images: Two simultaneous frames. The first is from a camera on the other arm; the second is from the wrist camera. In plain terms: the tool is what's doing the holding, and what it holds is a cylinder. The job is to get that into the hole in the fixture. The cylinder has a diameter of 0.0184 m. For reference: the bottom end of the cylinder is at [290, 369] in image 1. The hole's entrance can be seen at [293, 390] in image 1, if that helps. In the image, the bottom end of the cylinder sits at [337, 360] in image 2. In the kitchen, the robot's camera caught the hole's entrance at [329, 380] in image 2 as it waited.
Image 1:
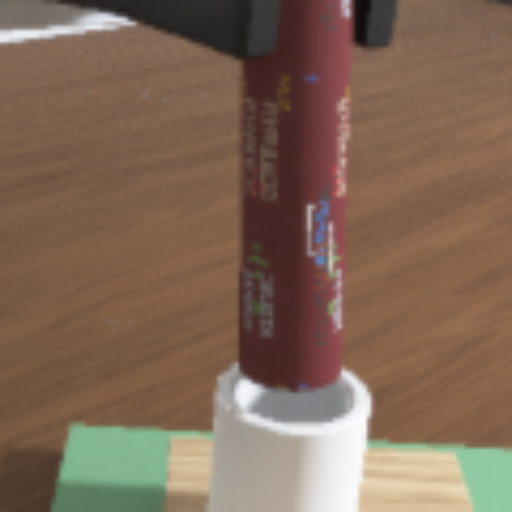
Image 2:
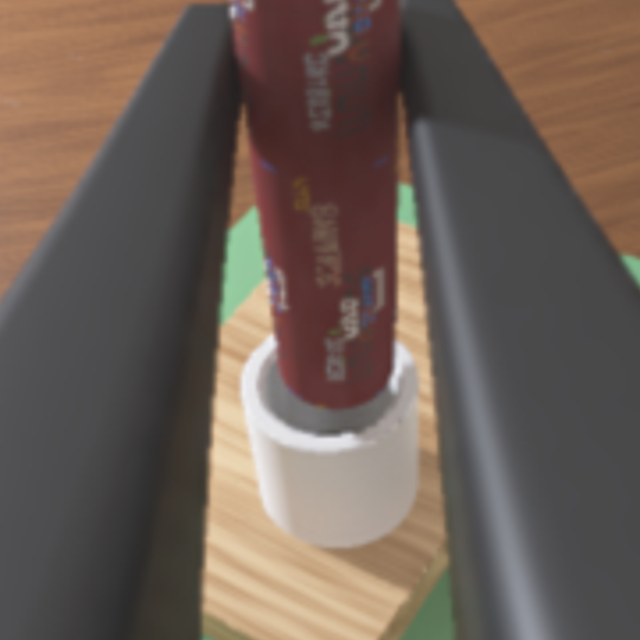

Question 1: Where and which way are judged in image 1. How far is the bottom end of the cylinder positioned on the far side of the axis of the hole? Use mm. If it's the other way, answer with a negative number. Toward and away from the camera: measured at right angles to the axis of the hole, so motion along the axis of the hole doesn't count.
-1.1

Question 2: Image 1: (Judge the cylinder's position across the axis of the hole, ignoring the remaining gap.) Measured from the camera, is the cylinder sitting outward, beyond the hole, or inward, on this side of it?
Inward

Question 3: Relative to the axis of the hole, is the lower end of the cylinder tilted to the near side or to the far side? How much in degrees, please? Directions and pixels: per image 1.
4.4° to the near side

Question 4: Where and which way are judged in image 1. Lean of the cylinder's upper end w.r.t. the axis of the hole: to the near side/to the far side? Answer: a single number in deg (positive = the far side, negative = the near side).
+4.4

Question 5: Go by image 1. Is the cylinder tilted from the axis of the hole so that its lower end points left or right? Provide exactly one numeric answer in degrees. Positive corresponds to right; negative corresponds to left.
+4.4

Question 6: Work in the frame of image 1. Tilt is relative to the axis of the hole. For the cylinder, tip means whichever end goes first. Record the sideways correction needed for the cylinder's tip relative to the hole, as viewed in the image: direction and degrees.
Left, 4.4°
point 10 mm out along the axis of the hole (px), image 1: [298, 342]
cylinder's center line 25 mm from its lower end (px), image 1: [292, 237]
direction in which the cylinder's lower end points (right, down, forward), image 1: [0.00, 0.96, 0.27]
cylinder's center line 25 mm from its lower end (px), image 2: [331, 270]
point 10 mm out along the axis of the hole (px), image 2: [326, 343]
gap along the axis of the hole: 5.0 mm
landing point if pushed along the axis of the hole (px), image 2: [338, 378]
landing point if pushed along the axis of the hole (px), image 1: [288, 393]

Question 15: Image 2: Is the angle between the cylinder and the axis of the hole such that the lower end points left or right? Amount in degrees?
0.5° left
